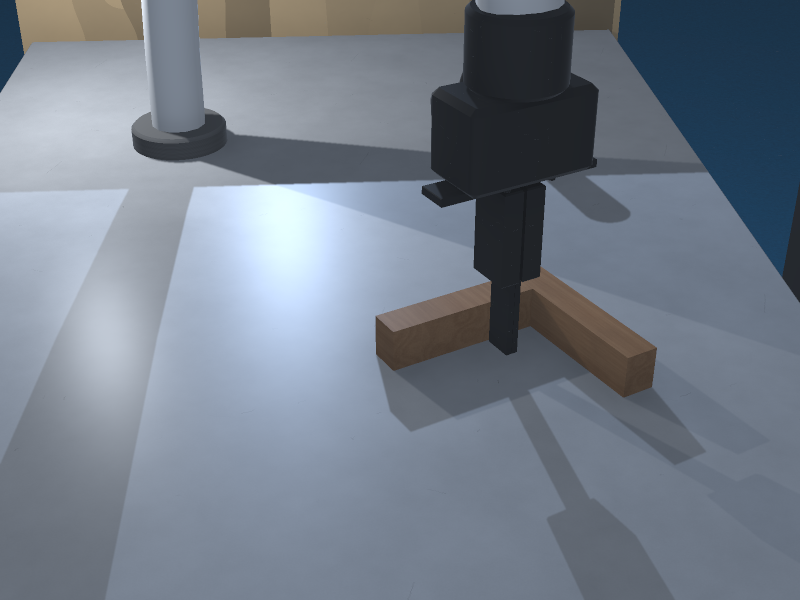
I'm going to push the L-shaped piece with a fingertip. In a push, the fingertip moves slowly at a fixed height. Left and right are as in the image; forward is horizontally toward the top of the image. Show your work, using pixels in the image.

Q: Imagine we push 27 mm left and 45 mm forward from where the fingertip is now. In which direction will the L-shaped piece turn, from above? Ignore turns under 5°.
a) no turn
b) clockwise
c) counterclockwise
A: Center of mass: (520, 324)
Path: (502, 347) to (460, 313)
Looking along the push, its line passes 24 mm left of the center of mass.
Pushing on the left turns it clockwise.
Answer: b
